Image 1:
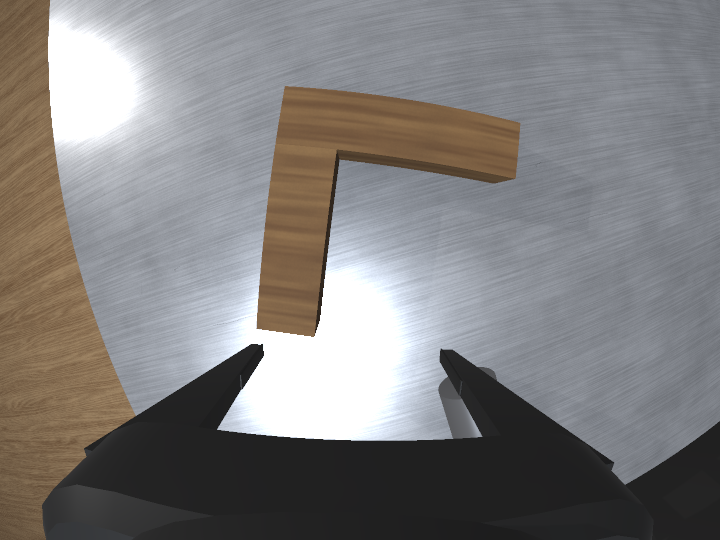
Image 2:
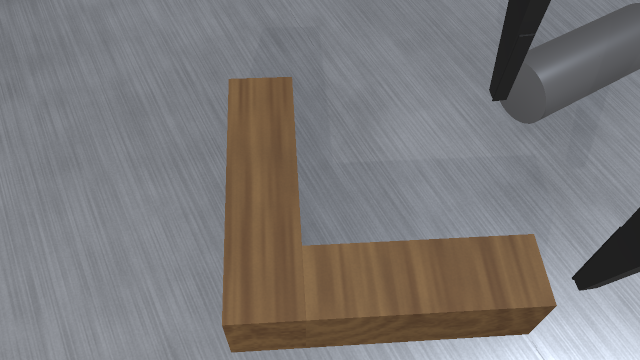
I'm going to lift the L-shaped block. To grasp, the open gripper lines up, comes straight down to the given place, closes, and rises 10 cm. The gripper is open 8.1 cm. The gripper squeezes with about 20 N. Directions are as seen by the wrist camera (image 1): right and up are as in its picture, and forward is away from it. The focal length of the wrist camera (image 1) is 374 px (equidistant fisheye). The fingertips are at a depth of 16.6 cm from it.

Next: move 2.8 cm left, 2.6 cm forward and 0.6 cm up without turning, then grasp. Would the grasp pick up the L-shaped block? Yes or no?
No

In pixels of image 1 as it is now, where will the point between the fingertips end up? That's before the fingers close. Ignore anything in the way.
[298, 332]

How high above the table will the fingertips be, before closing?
1.3 cm

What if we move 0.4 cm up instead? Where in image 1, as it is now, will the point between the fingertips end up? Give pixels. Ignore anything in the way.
[351, 345]

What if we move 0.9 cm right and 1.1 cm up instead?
[371, 329]

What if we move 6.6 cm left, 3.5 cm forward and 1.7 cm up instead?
[235, 307]

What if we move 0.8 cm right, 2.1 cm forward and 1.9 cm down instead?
[368, 380]
